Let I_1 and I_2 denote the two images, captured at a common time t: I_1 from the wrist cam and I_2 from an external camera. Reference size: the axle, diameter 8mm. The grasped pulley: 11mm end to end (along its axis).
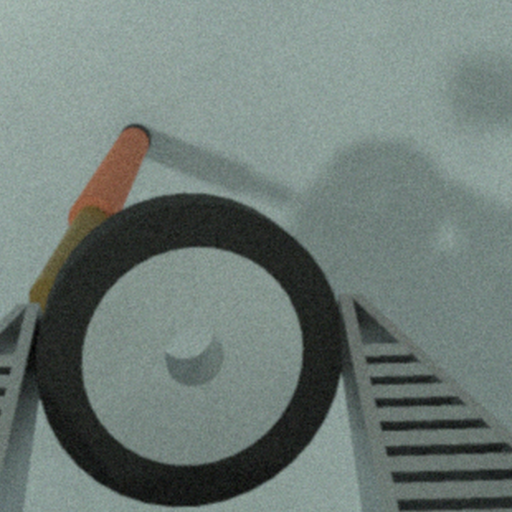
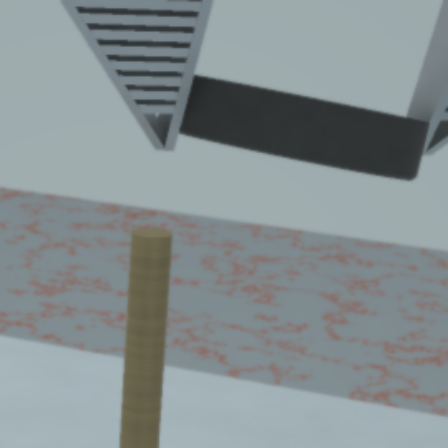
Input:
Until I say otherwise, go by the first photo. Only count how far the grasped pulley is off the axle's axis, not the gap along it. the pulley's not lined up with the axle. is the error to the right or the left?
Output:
to the right
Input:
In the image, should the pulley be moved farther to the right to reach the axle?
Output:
No
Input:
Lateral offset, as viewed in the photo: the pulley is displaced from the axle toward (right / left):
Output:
Right
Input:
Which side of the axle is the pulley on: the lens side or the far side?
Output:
the lens side
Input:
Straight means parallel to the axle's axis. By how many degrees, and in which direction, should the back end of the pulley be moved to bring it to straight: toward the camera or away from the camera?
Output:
9°, away from the camera
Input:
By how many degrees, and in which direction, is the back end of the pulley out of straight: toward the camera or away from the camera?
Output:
9°, toward the camera
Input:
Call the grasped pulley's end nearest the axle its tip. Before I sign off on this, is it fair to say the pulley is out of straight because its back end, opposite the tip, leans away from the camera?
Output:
No
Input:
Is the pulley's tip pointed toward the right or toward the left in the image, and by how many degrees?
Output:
Toward the left, 7°
